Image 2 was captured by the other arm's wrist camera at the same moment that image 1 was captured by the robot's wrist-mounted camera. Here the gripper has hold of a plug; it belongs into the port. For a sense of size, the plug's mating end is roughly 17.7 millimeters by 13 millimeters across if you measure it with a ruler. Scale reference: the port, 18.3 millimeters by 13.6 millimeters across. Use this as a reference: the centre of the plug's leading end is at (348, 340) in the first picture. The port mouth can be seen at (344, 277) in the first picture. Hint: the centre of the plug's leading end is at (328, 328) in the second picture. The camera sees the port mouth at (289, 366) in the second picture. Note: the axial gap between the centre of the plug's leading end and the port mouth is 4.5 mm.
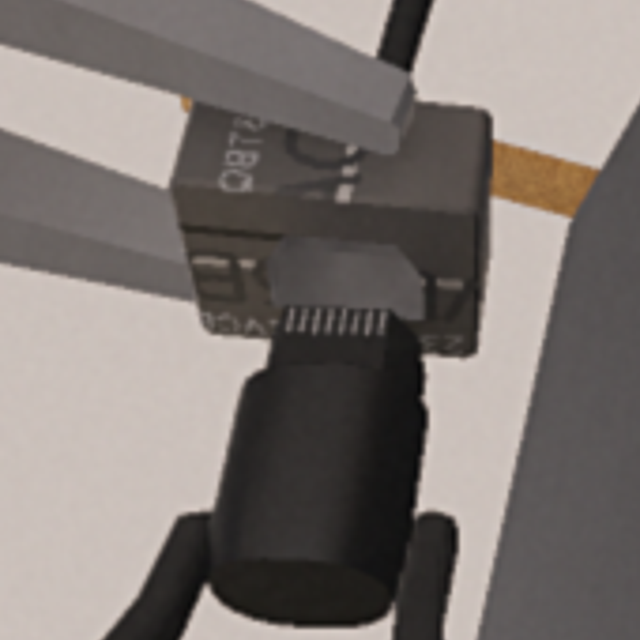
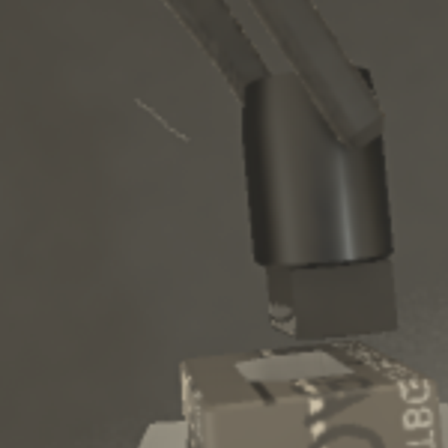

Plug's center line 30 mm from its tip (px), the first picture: (307, 556)
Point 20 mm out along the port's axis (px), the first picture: (318, 416)
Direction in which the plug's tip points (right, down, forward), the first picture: [0.05, -0.85, 0.53]
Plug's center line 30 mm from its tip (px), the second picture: (308, 113)
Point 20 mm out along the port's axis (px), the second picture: (275, 221)
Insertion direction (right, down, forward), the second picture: [0.09, 1.00, -0.01]
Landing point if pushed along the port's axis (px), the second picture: (331, 360)
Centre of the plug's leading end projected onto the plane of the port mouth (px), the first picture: (353, 310)

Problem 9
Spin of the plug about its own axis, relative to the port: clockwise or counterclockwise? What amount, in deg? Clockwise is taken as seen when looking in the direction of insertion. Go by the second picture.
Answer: Counterclockwise, 5°

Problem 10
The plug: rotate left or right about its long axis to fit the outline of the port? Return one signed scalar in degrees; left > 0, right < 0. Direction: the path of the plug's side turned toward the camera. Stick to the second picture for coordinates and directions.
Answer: 5

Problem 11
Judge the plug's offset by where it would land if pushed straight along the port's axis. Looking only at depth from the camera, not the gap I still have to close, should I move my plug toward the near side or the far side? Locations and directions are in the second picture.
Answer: Toward the near side.

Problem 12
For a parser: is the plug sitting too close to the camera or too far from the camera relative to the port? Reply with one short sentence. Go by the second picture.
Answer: It is too far from the camera.
